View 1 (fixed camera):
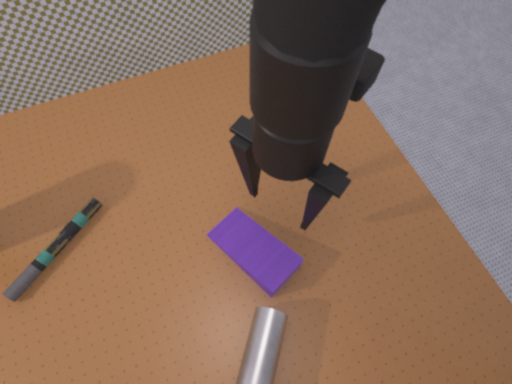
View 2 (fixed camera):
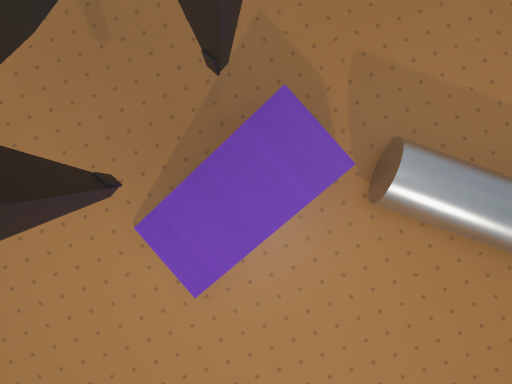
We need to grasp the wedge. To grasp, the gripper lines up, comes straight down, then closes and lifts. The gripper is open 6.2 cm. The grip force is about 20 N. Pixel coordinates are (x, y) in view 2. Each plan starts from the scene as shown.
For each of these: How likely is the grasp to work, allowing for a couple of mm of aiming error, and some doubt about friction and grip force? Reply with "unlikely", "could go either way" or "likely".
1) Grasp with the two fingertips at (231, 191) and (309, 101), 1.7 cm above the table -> unlikely
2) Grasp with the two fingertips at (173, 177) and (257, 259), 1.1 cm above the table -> could go either way
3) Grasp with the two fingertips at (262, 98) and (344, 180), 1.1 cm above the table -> likely
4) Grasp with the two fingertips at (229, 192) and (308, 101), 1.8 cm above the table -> unlikely
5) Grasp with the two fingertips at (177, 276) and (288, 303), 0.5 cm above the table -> unlikely
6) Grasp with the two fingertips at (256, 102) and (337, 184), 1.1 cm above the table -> likely
